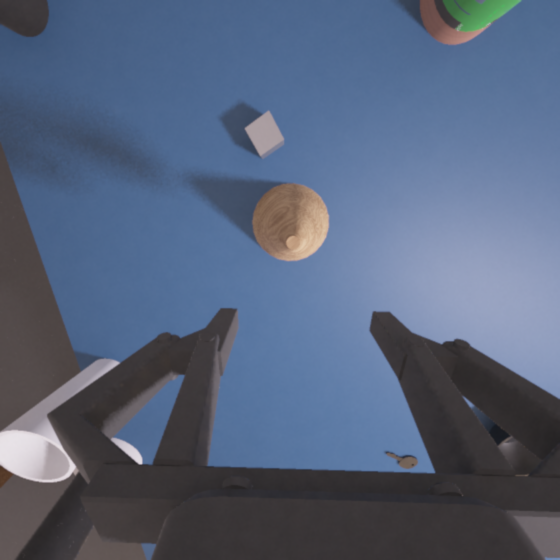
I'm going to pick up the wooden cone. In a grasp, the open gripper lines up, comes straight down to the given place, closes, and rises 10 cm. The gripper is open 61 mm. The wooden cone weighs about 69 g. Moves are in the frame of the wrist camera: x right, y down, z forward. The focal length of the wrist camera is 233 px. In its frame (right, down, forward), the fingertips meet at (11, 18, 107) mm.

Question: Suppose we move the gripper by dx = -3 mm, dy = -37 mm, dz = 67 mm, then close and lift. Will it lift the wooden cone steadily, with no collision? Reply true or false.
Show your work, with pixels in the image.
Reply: Open fingertips: (250, 255) and (332, 256)
Their height above the table: 52 mm
Way in: clear.
The fingers overlap it by 11 mm from their tips.
They meet a corner or a slope.
That's too steep for friction to hold.
Answer: false

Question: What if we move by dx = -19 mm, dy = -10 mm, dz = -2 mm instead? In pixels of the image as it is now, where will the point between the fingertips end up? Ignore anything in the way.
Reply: (263, 298)

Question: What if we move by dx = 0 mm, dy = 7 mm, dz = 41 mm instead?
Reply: (297, 320)

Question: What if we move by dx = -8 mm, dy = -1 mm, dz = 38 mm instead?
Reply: (285, 307)

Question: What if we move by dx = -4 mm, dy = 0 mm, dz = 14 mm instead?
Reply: (293, 315)
